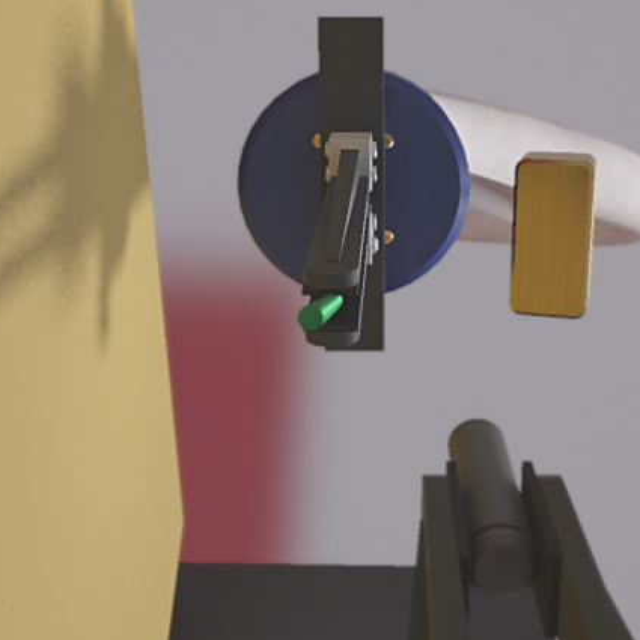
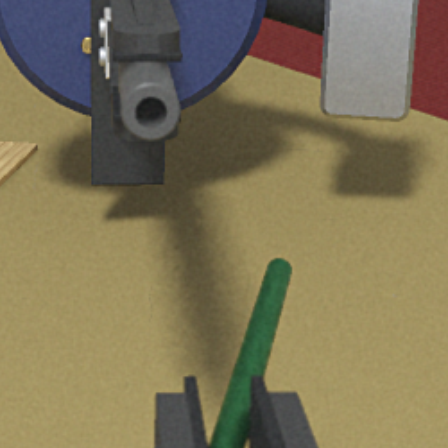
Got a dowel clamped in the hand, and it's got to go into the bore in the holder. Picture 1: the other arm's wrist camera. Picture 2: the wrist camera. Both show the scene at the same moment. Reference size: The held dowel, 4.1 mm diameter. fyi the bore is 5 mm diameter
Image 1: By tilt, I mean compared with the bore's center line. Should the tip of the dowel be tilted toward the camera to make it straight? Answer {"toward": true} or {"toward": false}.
{"toward": false}
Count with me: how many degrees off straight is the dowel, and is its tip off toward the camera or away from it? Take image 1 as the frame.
16 degrees, toward the camera.
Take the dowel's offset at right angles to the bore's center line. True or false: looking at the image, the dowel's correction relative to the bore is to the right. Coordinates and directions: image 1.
True
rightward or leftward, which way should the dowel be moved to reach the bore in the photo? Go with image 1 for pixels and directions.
rightward
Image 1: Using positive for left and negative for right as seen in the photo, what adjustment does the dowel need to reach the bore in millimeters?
-25 mm
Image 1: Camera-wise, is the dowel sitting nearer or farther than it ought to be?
nearer
